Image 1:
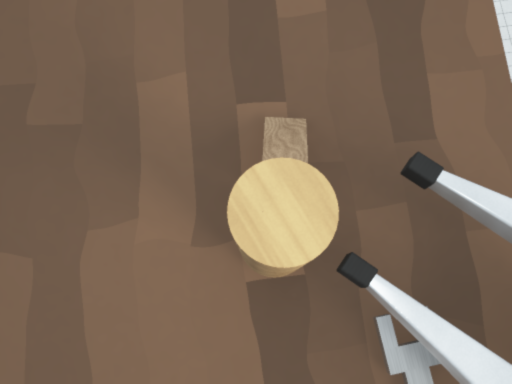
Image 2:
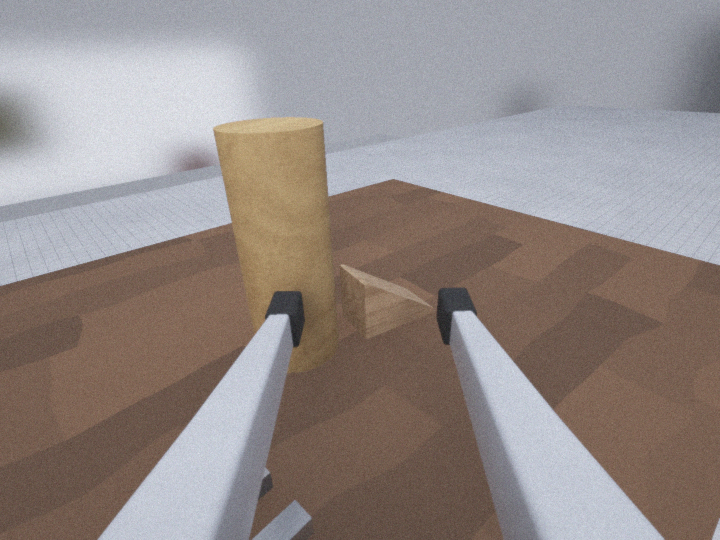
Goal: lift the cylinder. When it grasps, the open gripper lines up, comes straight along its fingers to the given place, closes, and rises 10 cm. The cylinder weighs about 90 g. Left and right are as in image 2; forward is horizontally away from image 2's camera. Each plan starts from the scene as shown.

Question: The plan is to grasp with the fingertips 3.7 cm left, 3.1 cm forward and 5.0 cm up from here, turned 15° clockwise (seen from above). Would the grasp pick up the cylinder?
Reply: Yes

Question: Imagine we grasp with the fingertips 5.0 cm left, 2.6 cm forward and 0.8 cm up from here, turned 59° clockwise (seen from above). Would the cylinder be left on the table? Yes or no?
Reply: Yes

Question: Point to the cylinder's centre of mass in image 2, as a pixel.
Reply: (286, 250)
